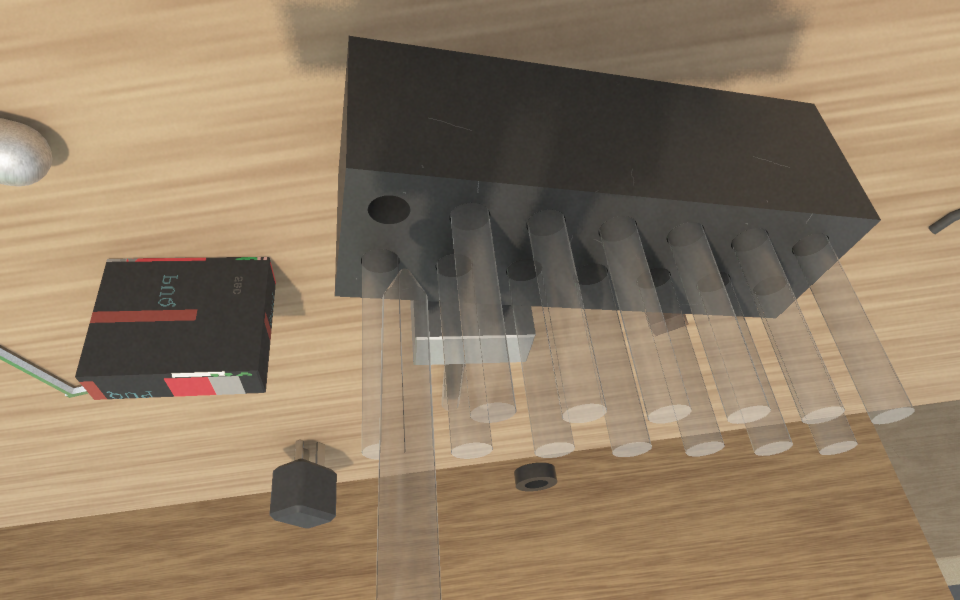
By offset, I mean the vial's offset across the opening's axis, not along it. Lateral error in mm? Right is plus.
3.2 mm
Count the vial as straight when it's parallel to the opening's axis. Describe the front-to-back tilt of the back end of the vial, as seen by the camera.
Leaning toward the camera
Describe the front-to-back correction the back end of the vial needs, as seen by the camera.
Leaning away from the camera
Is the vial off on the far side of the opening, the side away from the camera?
No
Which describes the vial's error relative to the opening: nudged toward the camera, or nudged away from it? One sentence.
It's nudged toward the camera.
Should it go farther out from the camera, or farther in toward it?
Farther out from the camera, 1.9 mm.
